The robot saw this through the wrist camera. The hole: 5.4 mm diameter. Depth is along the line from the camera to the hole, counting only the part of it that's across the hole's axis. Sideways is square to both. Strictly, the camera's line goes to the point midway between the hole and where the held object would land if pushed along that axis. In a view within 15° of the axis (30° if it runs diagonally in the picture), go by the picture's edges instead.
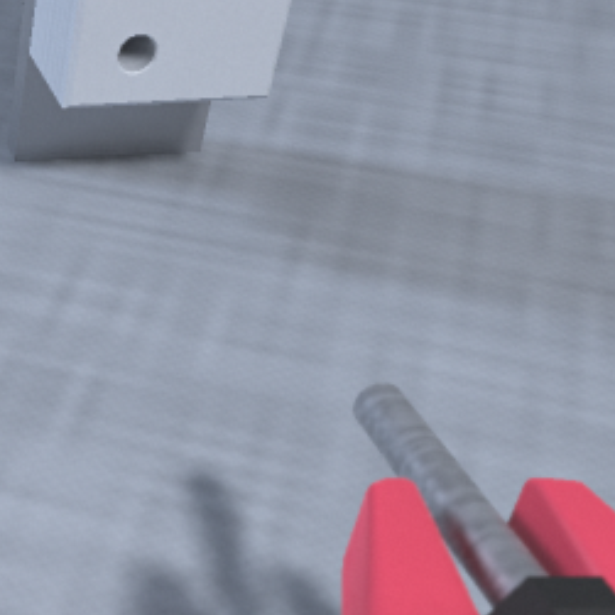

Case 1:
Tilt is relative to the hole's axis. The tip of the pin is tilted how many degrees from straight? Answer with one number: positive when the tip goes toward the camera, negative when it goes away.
-10.8°
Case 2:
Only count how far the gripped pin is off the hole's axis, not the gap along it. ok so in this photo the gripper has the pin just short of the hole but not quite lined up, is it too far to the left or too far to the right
too far to the left
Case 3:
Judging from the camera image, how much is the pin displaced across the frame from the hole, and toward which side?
1.1 mm toward the left
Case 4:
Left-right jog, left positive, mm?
-1.1 mm
